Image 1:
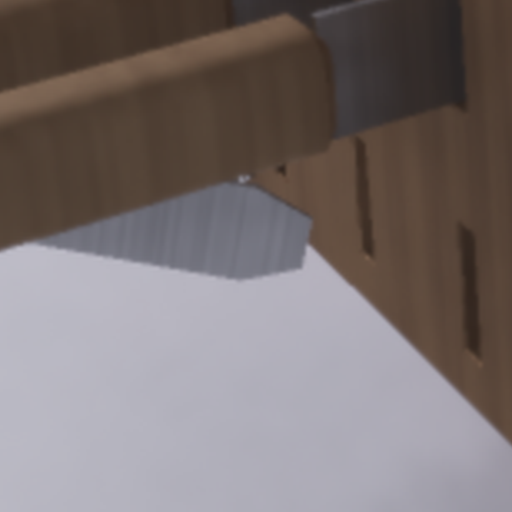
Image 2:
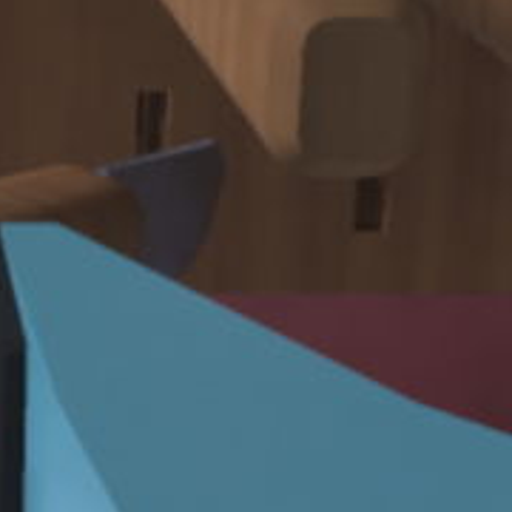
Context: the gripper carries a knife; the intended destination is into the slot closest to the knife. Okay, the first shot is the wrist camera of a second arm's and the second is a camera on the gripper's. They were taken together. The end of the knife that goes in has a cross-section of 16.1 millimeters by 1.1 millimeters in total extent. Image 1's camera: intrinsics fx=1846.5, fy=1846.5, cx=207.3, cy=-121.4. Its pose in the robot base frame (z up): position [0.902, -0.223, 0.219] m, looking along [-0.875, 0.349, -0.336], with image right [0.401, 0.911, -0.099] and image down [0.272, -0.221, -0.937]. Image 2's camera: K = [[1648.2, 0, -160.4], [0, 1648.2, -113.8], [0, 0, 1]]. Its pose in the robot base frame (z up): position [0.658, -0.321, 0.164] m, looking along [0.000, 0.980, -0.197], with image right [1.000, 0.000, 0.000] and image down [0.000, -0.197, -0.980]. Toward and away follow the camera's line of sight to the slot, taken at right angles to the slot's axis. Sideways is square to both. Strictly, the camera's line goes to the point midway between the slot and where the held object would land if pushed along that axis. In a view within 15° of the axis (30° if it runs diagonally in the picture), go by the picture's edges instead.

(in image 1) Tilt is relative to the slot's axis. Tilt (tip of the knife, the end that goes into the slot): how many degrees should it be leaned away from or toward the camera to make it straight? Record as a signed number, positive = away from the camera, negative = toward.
18°

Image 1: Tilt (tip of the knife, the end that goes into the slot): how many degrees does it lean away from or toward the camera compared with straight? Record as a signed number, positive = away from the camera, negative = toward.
-18°
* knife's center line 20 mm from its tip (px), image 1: (161, 217)
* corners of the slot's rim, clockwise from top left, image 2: (138, 92), (168, 92), (162, 233), (133, 233)
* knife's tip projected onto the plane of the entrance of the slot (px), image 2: (195, 166)
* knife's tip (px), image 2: (215, 201)
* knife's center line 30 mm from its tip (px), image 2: (134, 230)
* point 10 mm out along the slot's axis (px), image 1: (298, 219)
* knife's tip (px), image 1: (307, 243)

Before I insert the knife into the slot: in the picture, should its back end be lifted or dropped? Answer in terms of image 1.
Dropped

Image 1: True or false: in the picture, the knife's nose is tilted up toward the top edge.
False
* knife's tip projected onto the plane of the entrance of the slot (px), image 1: (382, 218)
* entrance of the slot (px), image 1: (362, 198)
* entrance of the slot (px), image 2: (150, 163)
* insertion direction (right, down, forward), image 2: [0.00, -0.20, 0.98]

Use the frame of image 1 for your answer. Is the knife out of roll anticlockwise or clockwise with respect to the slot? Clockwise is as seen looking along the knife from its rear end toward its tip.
clockwise

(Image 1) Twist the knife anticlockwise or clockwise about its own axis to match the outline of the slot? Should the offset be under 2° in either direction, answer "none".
anticlockwise

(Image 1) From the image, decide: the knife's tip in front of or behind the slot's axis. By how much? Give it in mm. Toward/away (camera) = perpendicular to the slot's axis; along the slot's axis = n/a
in front, 4.5 mm

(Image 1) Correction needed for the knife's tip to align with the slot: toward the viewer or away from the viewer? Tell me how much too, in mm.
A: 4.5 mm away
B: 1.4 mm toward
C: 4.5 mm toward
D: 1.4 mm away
A
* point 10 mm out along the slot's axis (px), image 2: (166, 193)
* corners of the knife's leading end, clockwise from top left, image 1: (312, 216), (311, 219), (302, 269), (302, 266)

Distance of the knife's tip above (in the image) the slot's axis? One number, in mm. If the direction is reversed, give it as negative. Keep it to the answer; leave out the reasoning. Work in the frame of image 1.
-3.4

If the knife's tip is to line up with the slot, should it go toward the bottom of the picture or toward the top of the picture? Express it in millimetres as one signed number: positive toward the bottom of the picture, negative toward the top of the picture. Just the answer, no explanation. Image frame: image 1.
-3.4
